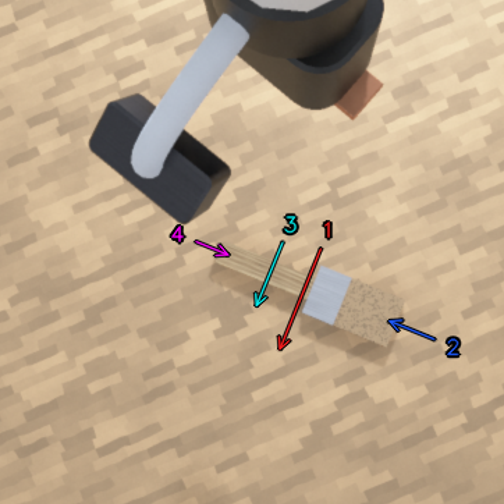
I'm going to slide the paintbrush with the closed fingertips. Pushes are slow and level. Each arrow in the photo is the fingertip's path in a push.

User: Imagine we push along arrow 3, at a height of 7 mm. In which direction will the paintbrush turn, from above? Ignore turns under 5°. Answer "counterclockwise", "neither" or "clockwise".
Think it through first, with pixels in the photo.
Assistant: The push goes from (282, 242) to (256, 305).
In the photo, it goes mostly down.
The center of mass is at (318, 292).
The push's line passes left of the center of mass.
Pushing down, left of the center of mass, turns it counterclockwise.
Answer: counterclockwise
